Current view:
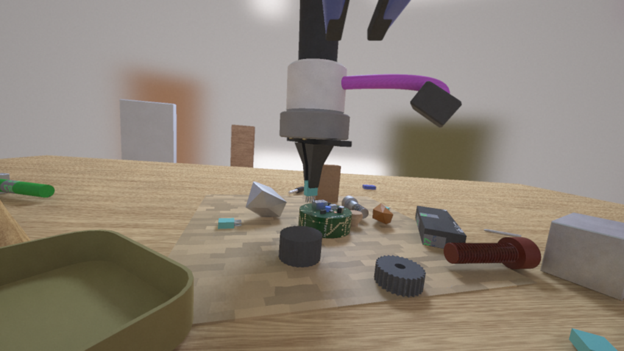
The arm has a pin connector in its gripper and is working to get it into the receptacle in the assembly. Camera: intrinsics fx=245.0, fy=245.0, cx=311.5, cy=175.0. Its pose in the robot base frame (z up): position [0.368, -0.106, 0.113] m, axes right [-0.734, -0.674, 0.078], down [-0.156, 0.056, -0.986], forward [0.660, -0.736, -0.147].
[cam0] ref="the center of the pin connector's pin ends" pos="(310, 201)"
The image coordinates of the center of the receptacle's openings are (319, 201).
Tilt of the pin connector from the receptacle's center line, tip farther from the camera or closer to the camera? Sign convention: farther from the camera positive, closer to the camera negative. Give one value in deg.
1
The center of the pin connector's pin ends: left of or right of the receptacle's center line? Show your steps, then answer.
Tip at (310, 201), receptacle at (319, 201)
Gap along the axis ≈ 1.3 mm
Pushed straight in, it lands at (310, 202)
Its miss has a component of 9.6 px left
Scale that way ≈ 0.78 px/mm
Offset = 9.6 / 0.78 = 12.3 mm
Final answer: Left
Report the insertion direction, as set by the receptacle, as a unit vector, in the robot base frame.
[0.00, 0.00, -1.00]
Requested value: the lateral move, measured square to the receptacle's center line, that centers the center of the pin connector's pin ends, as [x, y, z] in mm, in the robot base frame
[-1.9, -16.6, 0.0]
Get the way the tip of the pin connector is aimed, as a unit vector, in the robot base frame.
[-0.01, -0.03, -1.00]
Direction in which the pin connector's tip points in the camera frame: [-0.05, 0.99, 0.16]
